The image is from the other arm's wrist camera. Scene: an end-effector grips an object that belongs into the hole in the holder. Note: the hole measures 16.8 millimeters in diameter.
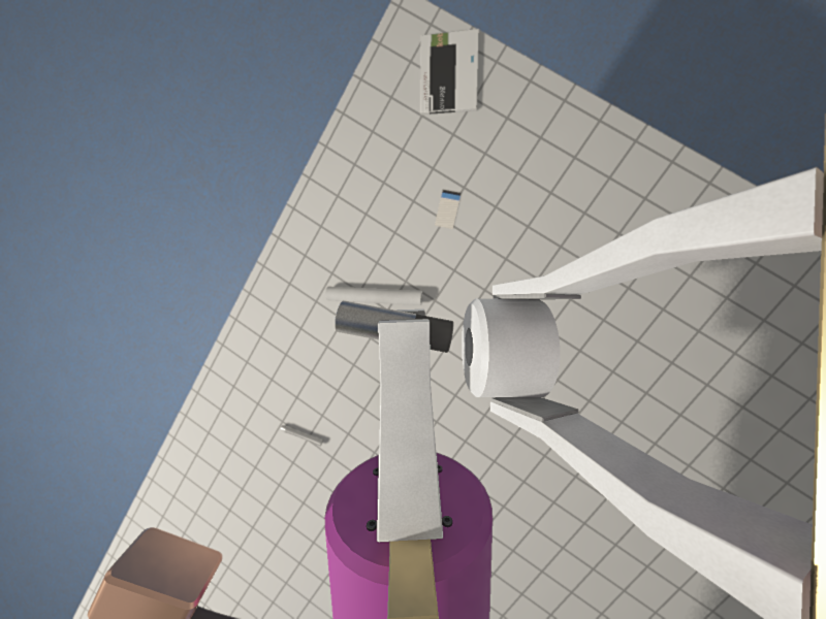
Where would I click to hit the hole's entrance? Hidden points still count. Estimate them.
(468, 346)

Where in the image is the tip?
(450, 336)

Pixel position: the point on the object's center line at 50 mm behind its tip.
(339, 316)

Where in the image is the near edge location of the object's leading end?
(452, 336)

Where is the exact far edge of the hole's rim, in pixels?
(464, 346)

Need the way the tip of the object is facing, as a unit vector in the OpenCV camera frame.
[0.98, 0.18, -0.03]

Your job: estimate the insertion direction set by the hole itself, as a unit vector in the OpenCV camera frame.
[1.00, 0.01, 0.04]

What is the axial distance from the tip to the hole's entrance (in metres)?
0.0077 m

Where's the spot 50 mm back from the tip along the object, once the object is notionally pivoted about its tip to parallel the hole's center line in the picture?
(335, 335)

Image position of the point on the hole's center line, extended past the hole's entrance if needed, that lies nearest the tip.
(451, 346)

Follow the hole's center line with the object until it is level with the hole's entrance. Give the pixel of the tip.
(468, 337)

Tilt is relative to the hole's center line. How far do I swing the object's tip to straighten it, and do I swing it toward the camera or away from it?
3°, away from the camera

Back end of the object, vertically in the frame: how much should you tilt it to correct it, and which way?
10°, down

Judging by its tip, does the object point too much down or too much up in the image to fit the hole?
down

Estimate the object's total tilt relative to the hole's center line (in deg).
11°
